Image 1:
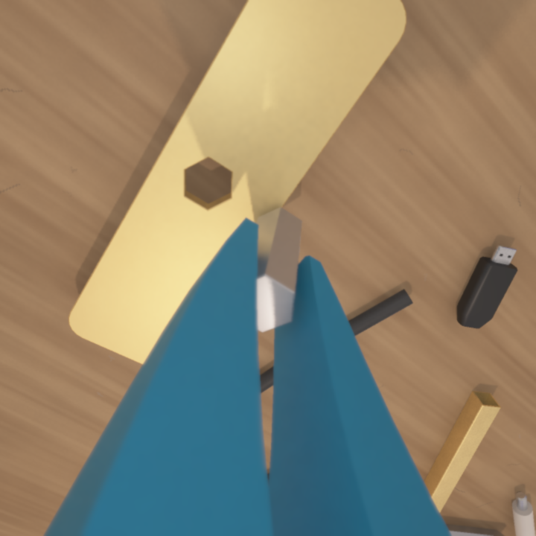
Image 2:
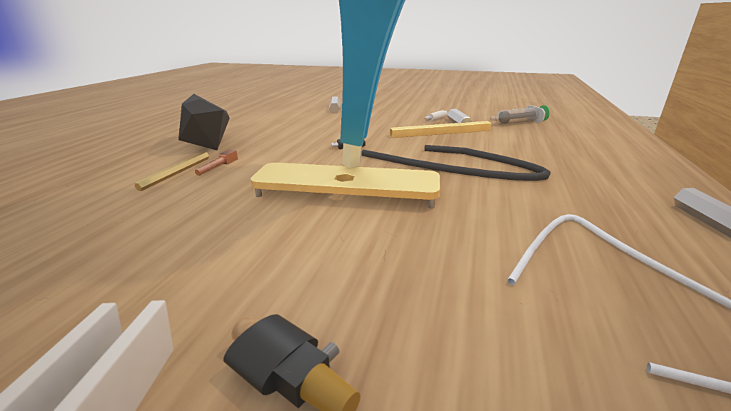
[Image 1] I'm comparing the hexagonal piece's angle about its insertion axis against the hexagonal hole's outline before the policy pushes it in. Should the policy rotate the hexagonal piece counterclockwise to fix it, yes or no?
No.

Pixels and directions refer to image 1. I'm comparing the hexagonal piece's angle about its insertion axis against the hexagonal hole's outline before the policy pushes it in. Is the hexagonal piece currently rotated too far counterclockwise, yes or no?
Yes.

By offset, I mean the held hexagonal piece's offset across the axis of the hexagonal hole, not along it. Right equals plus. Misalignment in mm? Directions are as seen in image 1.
21 mm

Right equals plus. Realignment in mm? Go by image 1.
-21 mm

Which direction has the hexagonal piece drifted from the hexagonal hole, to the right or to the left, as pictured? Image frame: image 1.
It has drifted to the right.

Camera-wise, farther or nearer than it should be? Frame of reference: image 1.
Farther

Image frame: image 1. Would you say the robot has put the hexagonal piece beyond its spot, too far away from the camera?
Yes

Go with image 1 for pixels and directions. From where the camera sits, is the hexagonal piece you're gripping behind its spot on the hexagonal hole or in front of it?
Behind

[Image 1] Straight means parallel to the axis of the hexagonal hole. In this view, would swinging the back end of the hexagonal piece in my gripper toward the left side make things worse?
Yes
